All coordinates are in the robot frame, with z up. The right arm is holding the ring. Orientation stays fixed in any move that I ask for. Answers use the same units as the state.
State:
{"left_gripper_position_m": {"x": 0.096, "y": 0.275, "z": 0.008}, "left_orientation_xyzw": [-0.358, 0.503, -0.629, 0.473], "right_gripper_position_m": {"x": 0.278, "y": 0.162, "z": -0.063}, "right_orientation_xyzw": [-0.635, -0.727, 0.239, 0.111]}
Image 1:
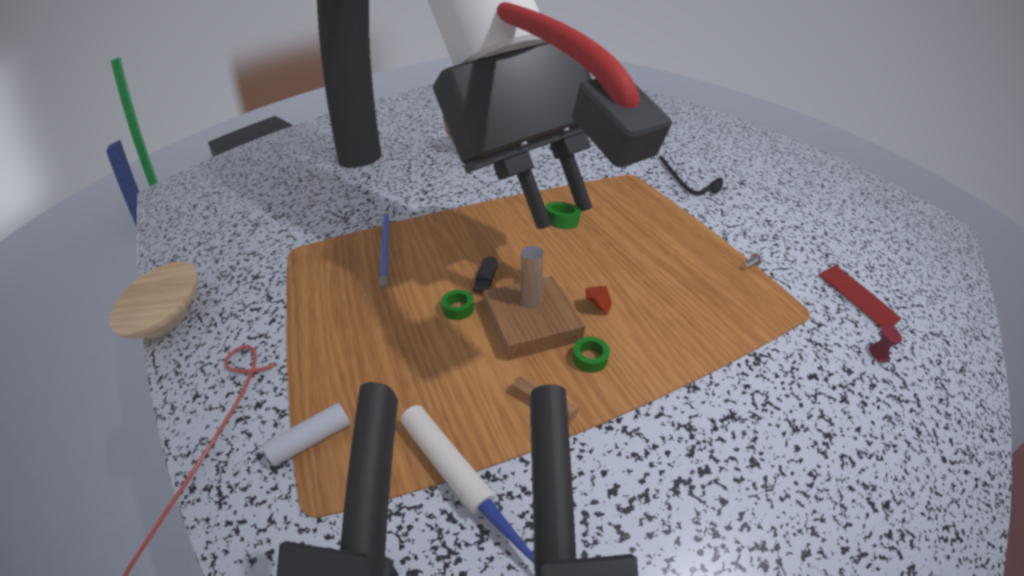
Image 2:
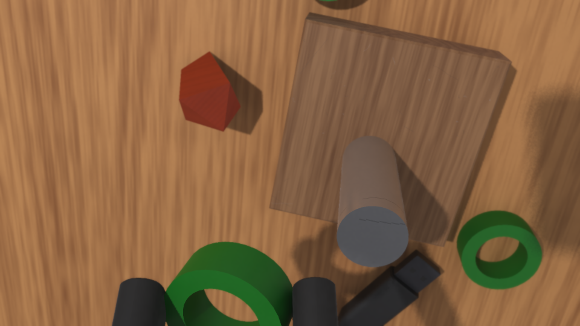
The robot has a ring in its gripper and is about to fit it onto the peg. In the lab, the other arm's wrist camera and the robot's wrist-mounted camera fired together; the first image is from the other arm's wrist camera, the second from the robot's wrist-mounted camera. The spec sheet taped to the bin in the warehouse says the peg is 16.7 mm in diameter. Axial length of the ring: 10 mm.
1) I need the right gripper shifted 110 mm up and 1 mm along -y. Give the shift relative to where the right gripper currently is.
{"x": 0.000, "y": -0.001, "z": 0.110}

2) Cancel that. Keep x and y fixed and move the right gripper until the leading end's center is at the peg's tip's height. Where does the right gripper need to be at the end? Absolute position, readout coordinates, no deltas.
{"x": 0.278, "y": 0.162, "z": -0.076}
